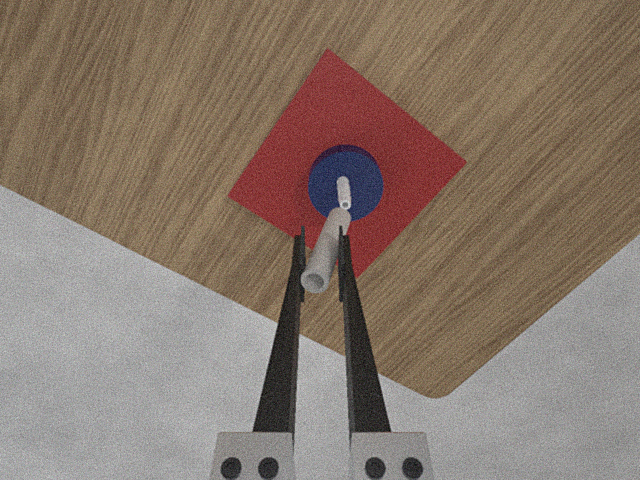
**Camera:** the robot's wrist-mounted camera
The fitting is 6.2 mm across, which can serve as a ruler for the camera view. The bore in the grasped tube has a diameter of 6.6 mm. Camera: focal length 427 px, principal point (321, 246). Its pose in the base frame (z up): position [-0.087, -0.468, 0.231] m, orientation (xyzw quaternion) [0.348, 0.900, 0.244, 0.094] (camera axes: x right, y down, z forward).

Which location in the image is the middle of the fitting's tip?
(345, 204)
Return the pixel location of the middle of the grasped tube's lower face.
(339, 217)
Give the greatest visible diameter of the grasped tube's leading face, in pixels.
22 px
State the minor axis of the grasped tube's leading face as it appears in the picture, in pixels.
20 px
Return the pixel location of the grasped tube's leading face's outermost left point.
(329, 217)
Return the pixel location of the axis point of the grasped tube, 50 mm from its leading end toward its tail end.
(316, 276)
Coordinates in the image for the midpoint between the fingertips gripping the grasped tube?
(321, 245)
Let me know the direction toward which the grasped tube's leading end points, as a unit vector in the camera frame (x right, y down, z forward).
[0.20, -0.48, 0.86]
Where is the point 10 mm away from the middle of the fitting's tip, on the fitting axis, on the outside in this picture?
(346, 214)
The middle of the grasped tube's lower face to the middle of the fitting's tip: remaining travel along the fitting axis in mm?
9 mm
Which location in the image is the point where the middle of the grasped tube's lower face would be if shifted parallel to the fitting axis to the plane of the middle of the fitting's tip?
(339, 208)
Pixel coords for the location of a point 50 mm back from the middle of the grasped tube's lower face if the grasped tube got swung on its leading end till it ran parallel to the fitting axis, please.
(344, 280)
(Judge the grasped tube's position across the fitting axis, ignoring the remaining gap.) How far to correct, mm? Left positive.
-3 mm
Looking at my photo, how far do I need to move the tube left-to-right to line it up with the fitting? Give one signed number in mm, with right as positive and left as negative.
+3 mm
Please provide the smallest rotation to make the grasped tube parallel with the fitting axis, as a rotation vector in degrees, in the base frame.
[-9, -8, 0]
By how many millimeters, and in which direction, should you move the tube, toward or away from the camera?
2 mm toward the camera
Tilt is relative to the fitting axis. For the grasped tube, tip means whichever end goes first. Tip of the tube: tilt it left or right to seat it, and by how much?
Left by 11°
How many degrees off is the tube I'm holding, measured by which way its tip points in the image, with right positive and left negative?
11°
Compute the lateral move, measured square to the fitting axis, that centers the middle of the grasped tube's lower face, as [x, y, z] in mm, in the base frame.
[-3.4, 0.6, 0.0]
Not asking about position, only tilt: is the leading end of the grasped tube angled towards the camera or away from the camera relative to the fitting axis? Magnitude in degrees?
Away, 3 degrees
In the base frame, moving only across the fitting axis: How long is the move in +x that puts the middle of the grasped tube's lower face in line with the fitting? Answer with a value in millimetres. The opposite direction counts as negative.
-3
